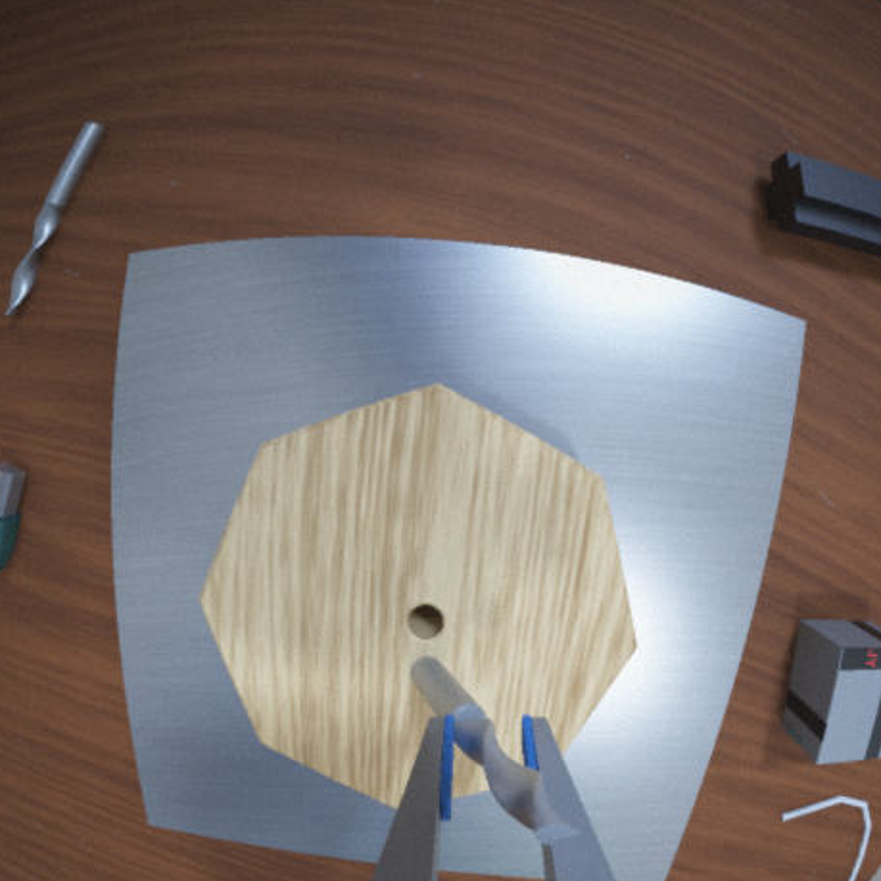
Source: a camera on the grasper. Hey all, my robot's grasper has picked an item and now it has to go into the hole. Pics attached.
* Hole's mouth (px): (425,623)
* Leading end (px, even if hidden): (425,671)
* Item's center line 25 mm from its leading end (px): (459,713)
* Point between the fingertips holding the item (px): (487,726)
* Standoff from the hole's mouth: 1 mm
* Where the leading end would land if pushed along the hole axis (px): (426,669)
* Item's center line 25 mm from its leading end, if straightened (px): (415,720)

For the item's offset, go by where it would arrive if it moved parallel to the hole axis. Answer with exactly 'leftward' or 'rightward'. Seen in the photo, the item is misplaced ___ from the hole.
rightward

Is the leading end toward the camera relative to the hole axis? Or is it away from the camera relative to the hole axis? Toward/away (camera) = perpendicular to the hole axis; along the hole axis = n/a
Away

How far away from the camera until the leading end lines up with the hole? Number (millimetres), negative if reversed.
-11

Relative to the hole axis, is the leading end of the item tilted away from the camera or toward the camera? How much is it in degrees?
Away, 7 degrees

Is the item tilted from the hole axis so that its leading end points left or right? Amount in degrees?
Left, 19 degrees

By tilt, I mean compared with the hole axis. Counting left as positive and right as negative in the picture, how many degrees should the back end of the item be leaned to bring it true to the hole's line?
19°
